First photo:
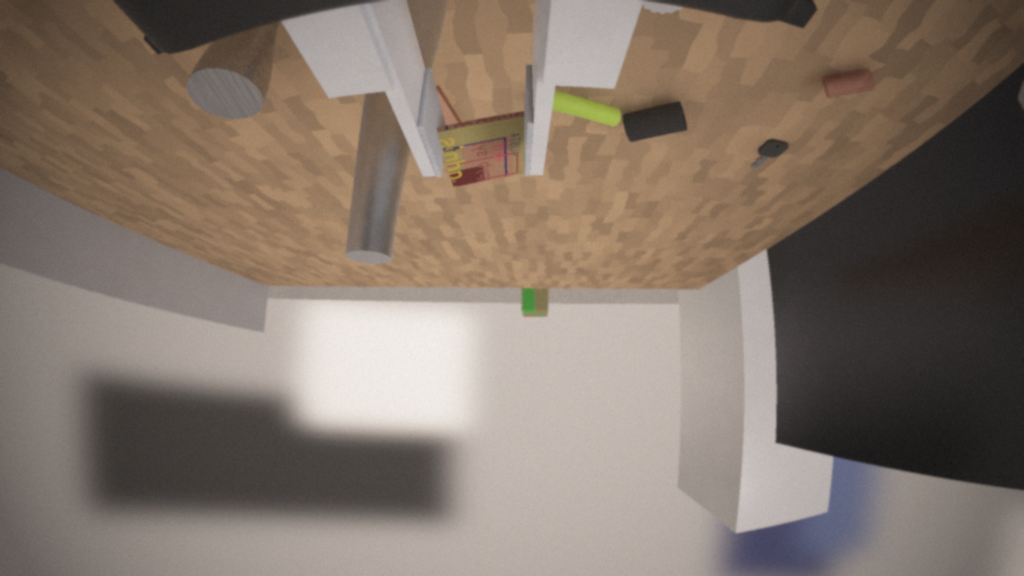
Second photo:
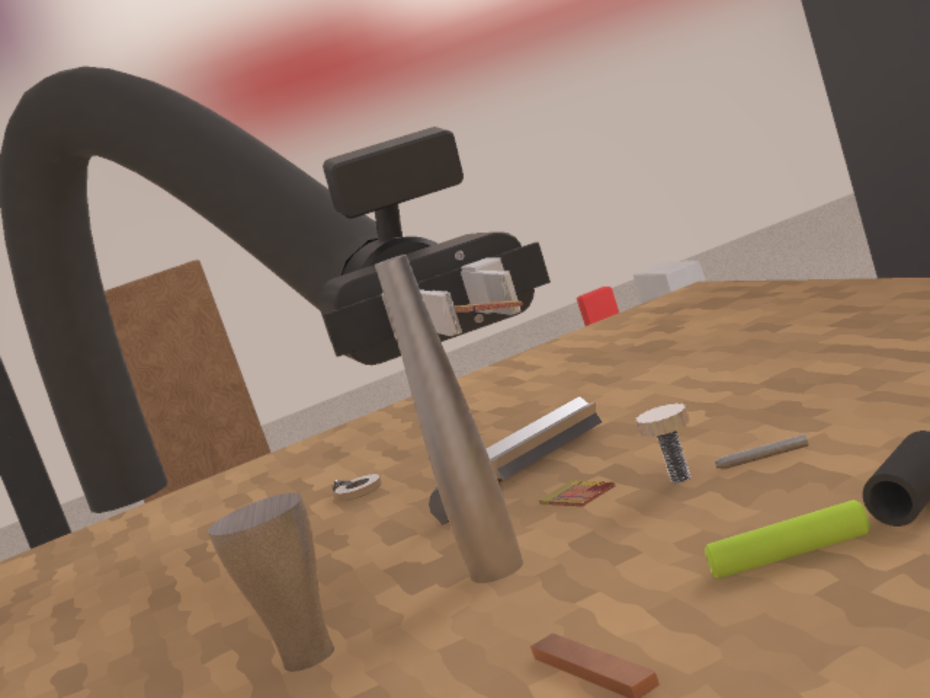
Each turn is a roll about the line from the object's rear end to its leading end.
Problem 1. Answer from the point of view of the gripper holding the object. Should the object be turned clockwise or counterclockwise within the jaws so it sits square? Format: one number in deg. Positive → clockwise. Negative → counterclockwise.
12
